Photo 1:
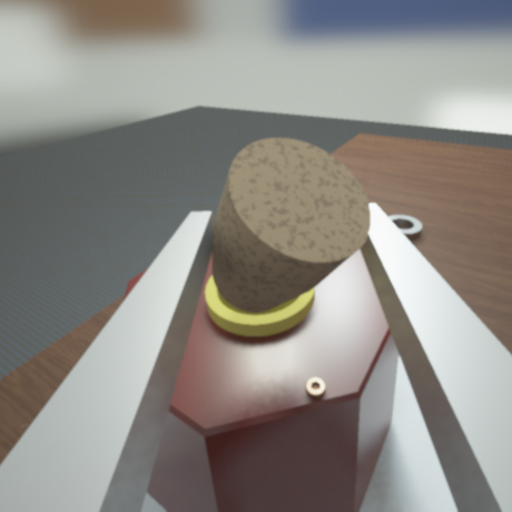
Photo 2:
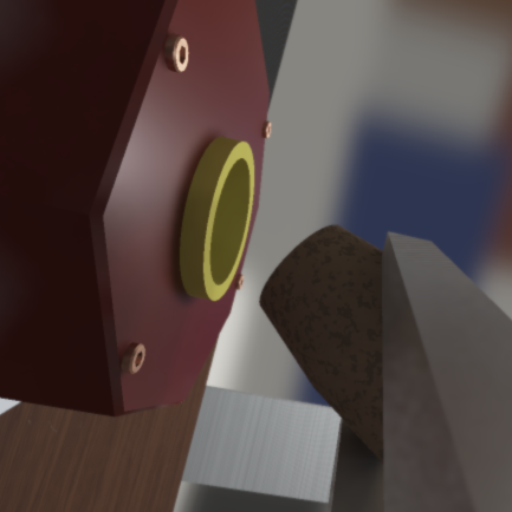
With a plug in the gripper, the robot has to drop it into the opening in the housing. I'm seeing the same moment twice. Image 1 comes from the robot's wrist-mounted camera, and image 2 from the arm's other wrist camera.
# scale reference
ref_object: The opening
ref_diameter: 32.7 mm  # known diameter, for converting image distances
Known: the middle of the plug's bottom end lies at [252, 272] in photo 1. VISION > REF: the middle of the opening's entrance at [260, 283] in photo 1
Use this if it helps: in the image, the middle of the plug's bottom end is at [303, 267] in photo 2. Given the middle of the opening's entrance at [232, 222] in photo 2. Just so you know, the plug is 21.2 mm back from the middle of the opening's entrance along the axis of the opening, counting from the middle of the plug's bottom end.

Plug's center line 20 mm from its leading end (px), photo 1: [274, 237]
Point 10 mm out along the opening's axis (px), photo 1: [258, 261]
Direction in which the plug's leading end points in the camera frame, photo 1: [-0.36, 0.63, 0.69]
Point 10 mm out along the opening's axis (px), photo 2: [271, 231]
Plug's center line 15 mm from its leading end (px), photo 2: [353, 314]
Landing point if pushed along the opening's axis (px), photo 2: [202, 246]
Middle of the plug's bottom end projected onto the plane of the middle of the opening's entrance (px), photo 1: [257, 327]
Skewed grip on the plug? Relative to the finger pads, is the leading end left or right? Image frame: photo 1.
Left
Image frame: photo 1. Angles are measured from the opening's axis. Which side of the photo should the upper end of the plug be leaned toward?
The left.
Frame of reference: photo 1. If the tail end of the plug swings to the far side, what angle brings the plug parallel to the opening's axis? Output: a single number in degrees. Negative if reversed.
29
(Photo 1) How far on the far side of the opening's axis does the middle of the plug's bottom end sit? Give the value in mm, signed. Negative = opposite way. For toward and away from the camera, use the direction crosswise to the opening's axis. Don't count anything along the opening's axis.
-21.4
